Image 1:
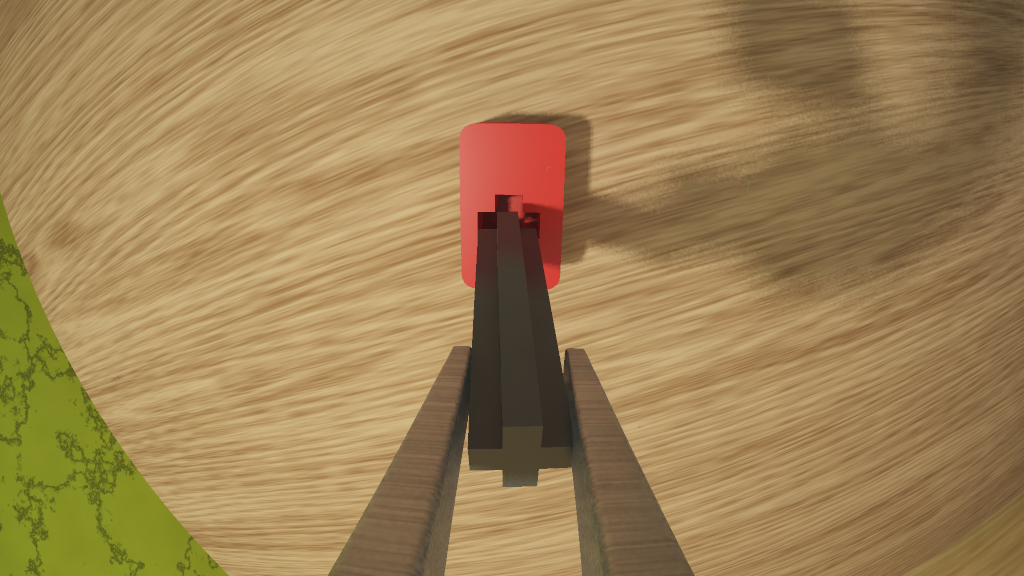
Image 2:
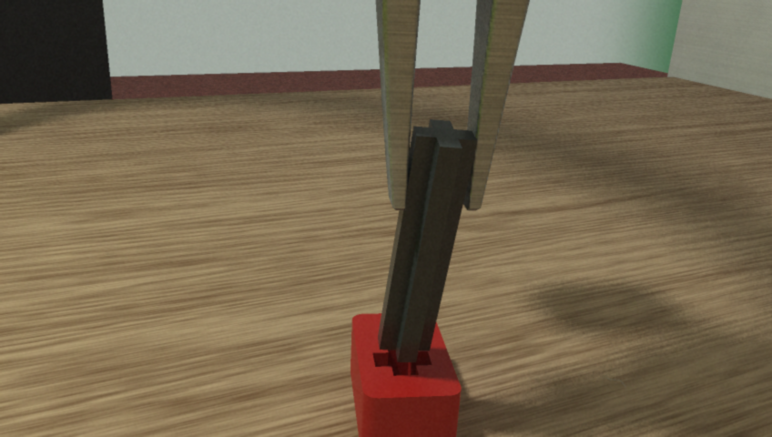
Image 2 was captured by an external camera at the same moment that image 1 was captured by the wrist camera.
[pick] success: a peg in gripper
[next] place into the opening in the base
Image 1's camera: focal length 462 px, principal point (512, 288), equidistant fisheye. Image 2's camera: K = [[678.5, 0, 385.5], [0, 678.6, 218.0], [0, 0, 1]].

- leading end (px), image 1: (507, 237)
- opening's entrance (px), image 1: (508, 225)
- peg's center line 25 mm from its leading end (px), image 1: (509, 277)
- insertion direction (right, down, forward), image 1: [0.02, -0.37, 0.93]
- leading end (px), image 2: (403, 343)
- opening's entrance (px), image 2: (402, 358)
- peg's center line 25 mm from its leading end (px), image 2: (413, 292)
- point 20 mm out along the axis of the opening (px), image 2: (405, 313)
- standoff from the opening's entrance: 8.1 mm
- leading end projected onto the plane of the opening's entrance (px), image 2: (402, 362)
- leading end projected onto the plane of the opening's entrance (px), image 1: (507, 231)

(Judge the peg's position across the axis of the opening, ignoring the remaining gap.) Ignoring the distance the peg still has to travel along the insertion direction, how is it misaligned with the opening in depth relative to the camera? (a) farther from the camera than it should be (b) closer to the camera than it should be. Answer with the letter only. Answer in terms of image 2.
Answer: b

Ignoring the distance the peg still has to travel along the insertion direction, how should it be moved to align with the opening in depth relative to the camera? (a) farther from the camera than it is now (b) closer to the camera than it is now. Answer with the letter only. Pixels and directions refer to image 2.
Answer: a

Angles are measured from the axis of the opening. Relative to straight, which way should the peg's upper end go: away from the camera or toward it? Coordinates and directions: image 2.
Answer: Its upper end should go away from the camera.

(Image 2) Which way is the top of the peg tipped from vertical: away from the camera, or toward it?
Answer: toward

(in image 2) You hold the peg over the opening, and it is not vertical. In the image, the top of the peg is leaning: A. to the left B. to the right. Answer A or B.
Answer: B

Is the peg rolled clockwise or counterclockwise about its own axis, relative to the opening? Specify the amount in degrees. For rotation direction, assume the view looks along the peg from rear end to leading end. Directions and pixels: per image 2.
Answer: 0 deg
